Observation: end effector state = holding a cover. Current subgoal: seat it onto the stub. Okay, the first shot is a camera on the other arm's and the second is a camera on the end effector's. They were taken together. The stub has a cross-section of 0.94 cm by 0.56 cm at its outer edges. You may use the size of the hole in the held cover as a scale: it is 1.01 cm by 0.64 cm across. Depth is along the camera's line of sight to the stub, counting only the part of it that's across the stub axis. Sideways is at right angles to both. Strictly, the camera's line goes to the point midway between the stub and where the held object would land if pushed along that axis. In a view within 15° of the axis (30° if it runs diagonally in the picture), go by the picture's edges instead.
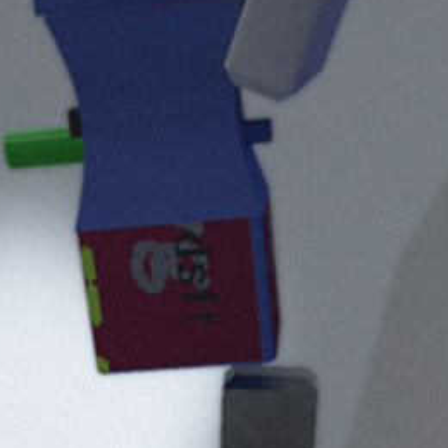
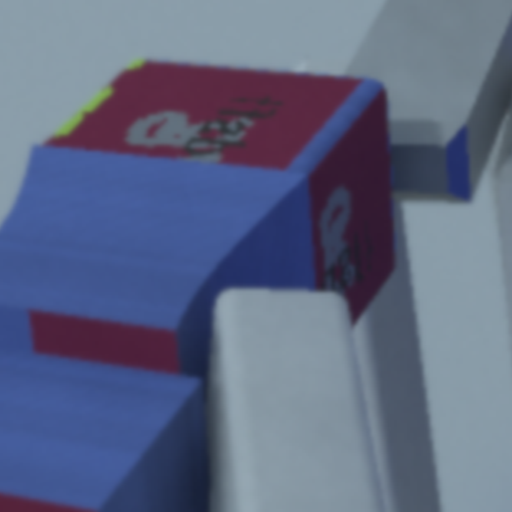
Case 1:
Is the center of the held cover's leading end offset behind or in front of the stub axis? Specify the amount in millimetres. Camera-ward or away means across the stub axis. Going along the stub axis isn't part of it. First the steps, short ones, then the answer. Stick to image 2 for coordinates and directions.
Image 2: leading end at x=262, y=164, stub at x=390, y=168
Image 1: leading end at x=192, y=348, stub at x=270, y=370
Let g be the gap along the axis, d the offset away from image 2's camera, and s the offset to the right in image 2
s ≈ -7.2 mm
In image 2 it looks 3.2 mm out along the axis: 0.45 g + 0.89 d + 0.05 s = 3.2
In image 1 it looks 1.9 mm out along the axis: 0.95 g - 0.27 d - 0.16 s = 1.9
Solving: g = 1.7 mm, d = 3.1 mm
So: Behind, 3.1 mm

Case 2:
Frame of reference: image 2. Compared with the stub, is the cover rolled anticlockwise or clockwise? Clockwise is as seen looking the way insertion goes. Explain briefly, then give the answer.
Across its leading end, its midline runs from x=138, y=151 to x=393, y=178
Matched to the stub, that would run from x=138, y=154 to x=393, y=175
So it's rolled about 2° clockwise
So: Clockwise

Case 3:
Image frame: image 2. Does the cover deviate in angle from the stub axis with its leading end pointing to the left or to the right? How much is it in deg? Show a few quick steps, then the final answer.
Leading end at x=262, y=164
30 mm back along its center line: x=56, y=396
If it were straight, that would be at x=124, y=394
The difference has a component of 60.0 px to the left
At about 19.04 px/mm, that's 60.0 / 19.04 = 3.2 mm
Its rear end leans asin(3.2 / 30) = 6° that way, so its leading end points to the right
So: Right, 6°

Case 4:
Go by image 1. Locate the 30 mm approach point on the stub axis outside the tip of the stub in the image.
x=284, y=55

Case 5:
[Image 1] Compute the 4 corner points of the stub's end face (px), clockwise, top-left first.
x=235, y=363, x=306, y=366, x=306, y=377, x=234, y=373

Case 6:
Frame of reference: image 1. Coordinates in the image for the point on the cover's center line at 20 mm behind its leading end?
x=169, y=145

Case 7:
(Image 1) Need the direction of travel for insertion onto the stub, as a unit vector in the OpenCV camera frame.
[-0.03, 0.95, 0.32]

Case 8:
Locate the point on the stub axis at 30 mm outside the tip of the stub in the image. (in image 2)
x=278, y=400

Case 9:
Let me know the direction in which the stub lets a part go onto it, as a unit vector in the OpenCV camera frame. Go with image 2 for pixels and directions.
[0.36, -0.38, 0.85]

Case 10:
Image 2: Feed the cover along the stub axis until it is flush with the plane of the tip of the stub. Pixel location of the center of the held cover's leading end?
x=268, y=154

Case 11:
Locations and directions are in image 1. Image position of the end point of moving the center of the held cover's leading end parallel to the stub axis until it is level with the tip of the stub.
x=192, y=364

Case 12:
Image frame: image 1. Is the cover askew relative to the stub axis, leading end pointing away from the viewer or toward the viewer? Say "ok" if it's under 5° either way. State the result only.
ok

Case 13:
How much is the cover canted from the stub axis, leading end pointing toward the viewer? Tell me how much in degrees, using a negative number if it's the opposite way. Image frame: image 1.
-1

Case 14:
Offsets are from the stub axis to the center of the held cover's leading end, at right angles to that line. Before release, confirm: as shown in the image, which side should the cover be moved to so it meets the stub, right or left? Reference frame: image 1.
Right

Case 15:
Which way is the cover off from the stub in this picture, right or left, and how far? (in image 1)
Left, 7.8 mm
